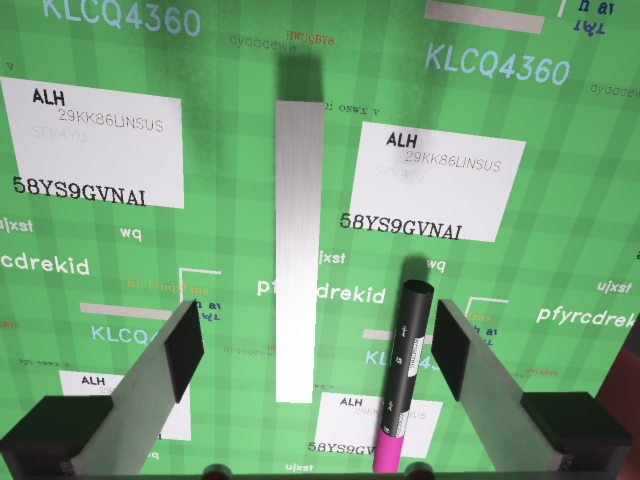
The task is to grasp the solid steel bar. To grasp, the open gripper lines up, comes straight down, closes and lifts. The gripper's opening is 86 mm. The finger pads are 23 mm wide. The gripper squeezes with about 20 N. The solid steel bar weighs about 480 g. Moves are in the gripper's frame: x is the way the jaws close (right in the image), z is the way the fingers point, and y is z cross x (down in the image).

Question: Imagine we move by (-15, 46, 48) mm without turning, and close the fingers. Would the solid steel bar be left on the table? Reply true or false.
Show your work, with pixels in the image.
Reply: Open fingertips: (213, 346) and (367, 345)
Their height above the table: 11 mm
Way in: clear.
The fingers overlap it by 9 mm from their tips.
Width at the pads: 20 mm
Once gripped, the pads press on it head-on.
Weight: about 480 g
Center of mass: (297, 269), 47 mm horizontally from the middle of where it's gripped
The pads can hold that.
Answer: false

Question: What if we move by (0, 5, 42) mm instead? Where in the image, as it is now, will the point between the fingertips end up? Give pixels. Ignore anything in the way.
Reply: (317, 285)

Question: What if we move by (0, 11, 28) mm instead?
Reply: (317, 310)

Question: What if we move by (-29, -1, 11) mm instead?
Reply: (244, 309)

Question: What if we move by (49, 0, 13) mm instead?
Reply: (438, 307)
